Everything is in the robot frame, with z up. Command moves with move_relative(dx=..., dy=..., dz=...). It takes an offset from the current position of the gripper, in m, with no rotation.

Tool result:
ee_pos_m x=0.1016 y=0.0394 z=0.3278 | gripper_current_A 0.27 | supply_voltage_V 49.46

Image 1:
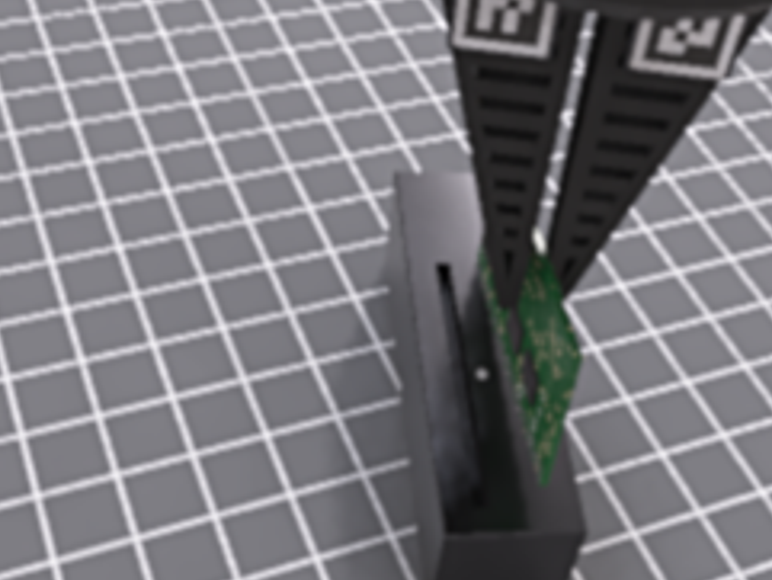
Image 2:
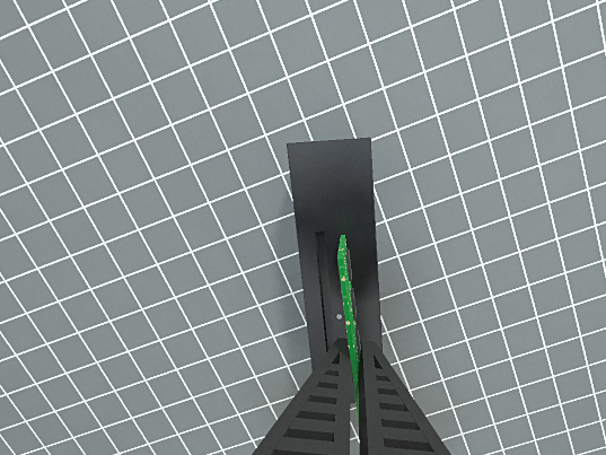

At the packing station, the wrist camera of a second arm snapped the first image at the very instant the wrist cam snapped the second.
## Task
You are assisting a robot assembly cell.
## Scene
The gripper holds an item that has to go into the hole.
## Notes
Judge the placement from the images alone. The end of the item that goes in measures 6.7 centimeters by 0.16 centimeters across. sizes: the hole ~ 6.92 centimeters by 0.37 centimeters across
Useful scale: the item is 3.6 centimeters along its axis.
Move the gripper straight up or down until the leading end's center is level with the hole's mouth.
move_relative(dx=0.0000, dy=0.0000, dz=-0.0032)

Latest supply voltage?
49.46 V
